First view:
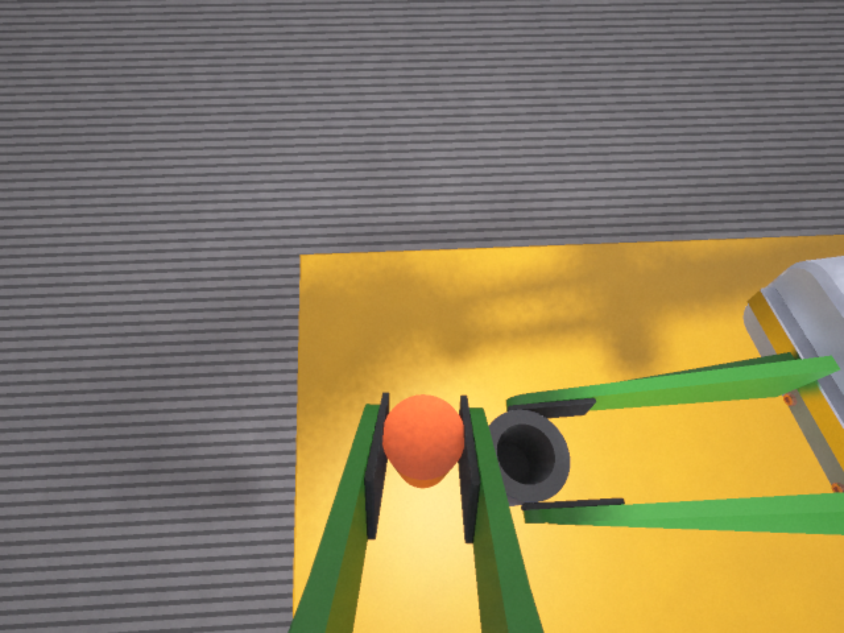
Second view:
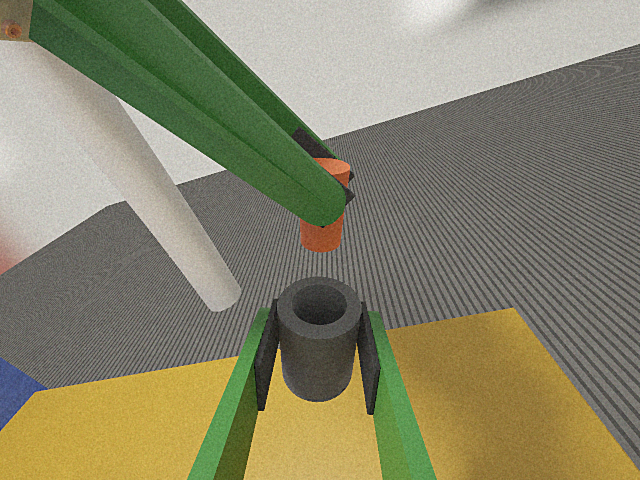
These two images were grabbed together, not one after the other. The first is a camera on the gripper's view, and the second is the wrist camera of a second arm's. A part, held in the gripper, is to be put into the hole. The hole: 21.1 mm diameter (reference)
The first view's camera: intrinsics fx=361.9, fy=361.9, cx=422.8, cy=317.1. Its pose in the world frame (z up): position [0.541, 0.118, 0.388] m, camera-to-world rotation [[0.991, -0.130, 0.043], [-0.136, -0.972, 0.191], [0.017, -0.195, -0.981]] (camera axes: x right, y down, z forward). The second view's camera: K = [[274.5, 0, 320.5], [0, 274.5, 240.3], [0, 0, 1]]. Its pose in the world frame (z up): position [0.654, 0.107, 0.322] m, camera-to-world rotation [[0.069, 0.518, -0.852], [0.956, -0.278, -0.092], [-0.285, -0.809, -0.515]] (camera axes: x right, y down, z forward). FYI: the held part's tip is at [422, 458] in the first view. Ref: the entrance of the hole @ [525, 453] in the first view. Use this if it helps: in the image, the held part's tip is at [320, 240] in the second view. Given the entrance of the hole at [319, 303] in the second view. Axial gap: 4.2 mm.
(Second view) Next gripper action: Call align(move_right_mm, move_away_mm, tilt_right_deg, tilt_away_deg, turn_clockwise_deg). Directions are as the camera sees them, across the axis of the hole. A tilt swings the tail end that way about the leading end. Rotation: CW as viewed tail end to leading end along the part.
align(0.4, -37.6, -1, 1, 0)

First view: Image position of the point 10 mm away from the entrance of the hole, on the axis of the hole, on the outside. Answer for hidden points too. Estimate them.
[532, 448]

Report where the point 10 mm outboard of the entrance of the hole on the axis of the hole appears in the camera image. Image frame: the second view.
[320, 283]

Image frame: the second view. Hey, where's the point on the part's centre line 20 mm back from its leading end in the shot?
[322, 203]

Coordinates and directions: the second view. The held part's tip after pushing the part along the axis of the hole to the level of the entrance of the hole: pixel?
[320, 248]

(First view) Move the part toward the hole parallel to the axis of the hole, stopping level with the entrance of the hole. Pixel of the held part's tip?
[422, 459]
